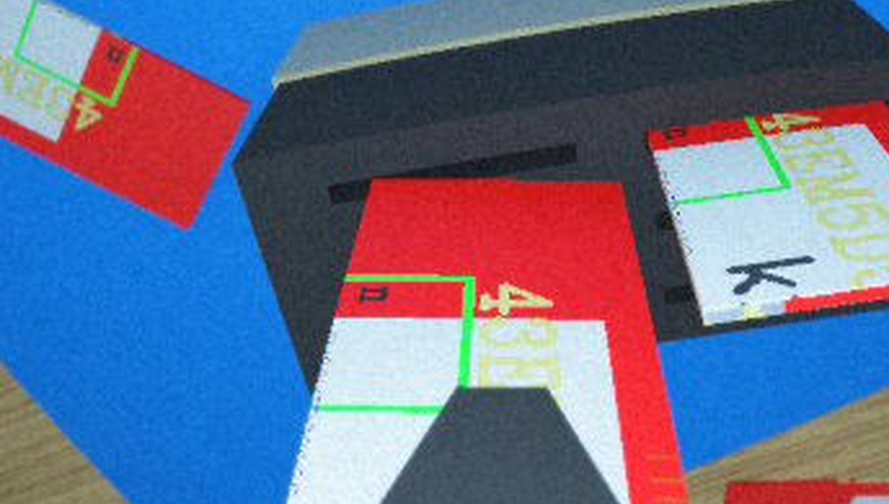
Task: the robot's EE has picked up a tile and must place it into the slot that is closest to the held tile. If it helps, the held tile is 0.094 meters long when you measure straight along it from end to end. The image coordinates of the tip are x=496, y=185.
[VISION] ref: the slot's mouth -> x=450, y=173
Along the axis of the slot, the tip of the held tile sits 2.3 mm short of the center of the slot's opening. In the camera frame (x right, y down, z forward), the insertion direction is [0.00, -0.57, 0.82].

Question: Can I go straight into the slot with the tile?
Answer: Not yet. Twist the tile 11° counterclockwise, as seen from its tail end. Move the tile 8 mm left and 1 mm to the near side. Then guide it straight in.
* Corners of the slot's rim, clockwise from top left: x=326, y=186, x=574, y=142, x=578, y=162, x=332, y=204
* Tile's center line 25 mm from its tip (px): x=494, y=256
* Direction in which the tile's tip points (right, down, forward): [0.00, -0.57, 0.82]
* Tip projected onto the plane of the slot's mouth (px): x=496, y=180
